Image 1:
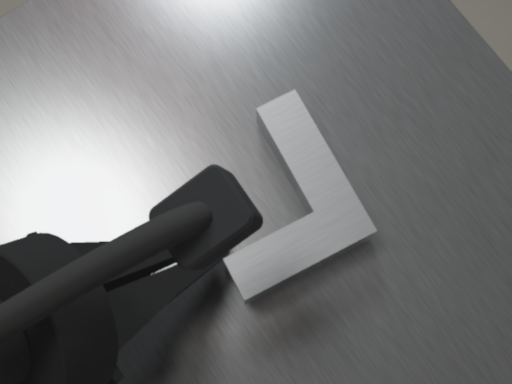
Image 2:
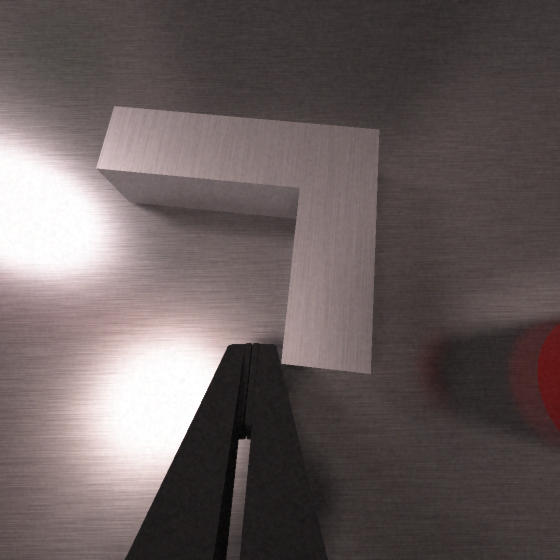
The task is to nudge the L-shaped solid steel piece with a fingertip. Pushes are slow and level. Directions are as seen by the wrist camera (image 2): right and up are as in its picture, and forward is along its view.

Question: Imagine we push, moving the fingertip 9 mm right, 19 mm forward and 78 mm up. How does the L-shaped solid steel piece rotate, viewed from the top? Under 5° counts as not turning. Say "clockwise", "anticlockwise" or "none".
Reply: none
